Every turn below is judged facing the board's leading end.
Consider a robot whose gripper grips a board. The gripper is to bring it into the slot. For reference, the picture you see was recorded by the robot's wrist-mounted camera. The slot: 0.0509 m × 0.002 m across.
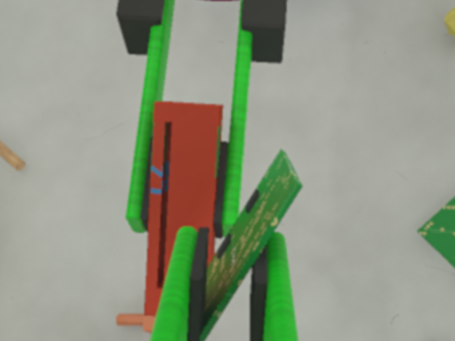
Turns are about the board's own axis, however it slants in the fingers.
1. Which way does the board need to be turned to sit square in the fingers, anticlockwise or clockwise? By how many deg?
28° clockwise
